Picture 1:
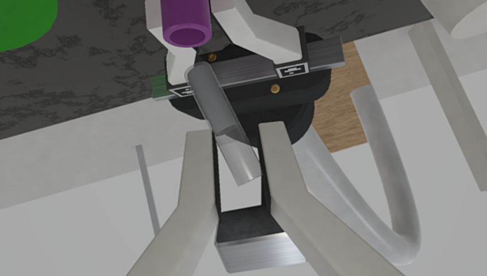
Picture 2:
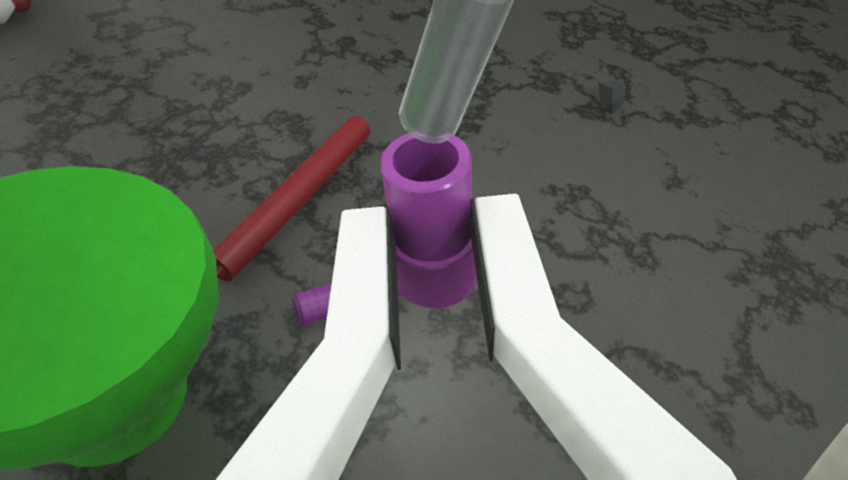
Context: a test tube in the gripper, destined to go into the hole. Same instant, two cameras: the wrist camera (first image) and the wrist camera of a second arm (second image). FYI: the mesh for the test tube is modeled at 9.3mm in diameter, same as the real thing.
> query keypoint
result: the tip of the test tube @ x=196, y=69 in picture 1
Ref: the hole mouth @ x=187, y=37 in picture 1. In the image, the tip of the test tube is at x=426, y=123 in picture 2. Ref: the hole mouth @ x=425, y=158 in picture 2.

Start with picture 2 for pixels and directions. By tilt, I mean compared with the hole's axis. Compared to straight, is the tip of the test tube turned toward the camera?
No

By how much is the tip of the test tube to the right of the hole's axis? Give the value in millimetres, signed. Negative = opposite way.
0.7

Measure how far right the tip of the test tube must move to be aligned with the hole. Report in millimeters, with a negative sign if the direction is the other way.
-0.7

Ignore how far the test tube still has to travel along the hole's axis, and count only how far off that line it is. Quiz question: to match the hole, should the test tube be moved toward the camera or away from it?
Away from it
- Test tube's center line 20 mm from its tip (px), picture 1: x=223, y=122
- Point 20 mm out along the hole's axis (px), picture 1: x=193, y=96
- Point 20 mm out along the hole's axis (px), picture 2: x=415, y=54
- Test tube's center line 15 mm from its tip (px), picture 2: x=458, y=40
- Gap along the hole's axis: 9.9 mm
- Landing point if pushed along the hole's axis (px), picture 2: x=430, y=170
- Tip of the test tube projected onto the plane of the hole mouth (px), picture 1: x=193, y=40

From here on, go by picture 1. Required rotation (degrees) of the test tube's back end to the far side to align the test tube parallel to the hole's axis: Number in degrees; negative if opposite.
4

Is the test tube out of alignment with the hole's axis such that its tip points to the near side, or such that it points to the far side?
Far side
